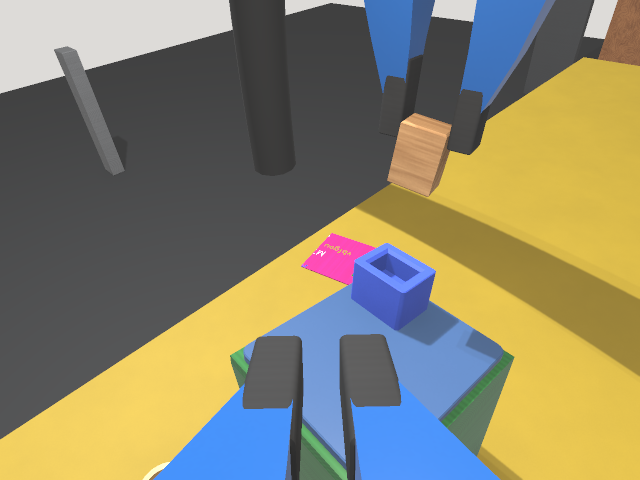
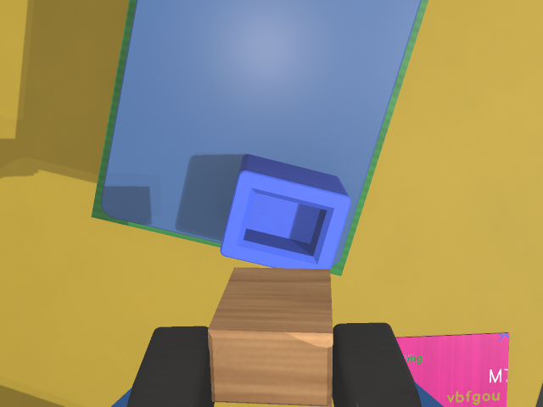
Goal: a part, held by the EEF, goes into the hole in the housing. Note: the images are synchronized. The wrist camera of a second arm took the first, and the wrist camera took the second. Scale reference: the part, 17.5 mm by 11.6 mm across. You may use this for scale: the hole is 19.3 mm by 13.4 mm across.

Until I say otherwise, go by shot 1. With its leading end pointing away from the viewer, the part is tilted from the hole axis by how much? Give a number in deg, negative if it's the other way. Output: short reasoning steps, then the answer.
Leading end at (412, 184)
20 mm back along its center line: (425, 137)
If it were straight, that would be at (421, 135)
The difference has a component of 1.0 px toward the viewer
At about 0.94 px/mm, that's 1.0 / 0.94 = 1.1 mm
Its back end leans asin(1.1 / 20) = 3° that way, so its leading end points away from the viewer
Answer: 3
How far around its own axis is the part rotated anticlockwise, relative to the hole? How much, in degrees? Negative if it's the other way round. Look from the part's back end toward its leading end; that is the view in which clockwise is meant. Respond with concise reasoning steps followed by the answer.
Across its leading end, its midline runs from (394, 177) to (431, 191)
Matched to the hole, that would run from (397, 175) to (428, 193)
So it's rolled about 15° anticlockwise
Answer: 15
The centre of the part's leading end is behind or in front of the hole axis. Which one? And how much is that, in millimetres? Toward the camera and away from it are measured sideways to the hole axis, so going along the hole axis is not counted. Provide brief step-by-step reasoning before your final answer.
Shot 1: leading end at (412, 184), hole at (394, 265)
Shot 2: leading end at (282, 295), hole at (285, 226)
Let g be the gap along the axis, d the offset away from shot 1's camera, and s the offset to the right in shot 1
s ≈ 1.6 mm
In shot 1 it looks 33.0 mm out along the axis: 0.8 g + 0.6 d = 33.0
In shot 2 it looks 12.7 mm out along the axis: 0.32 g + 0.92 d + 0.21 s = 12.7
Solving: g = 42.2 mm, d = -1.2 mm
Answer: in front, 1.2 mm
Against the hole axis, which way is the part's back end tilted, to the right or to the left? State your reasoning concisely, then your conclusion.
Leading end at (412, 184)
20 mm back along its center line: (425, 137)
If it were straight, that would be at (421, 135)
The difference has a component of 4.8 px to the right
At about 2.76 px/mm, that's 4.8 / 2.76 = 1.7 mm
Its back end leans asin(1.7 / 20) = 5° that way, so its leading end points to the left
Answer: right
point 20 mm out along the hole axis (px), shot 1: (401, 228)
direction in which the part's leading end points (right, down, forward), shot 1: [-0.11, 0.78, 0.62]
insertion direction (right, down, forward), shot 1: [-0.03, 0.83, 0.56]
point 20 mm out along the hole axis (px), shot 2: (288, 255)
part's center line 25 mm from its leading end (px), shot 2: (270, 369)
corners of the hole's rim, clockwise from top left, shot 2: (255, 194), (327, 211), (313, 258), (243, 241)
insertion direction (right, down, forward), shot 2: [-0.01, -0.28, 0.96]
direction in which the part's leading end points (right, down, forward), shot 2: [0.09, -0.25, 0.96]
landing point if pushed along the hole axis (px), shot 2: (277, 225)
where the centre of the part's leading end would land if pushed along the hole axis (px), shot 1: (398, 267)
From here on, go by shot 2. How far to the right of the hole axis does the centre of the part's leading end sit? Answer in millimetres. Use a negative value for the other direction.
-1.9
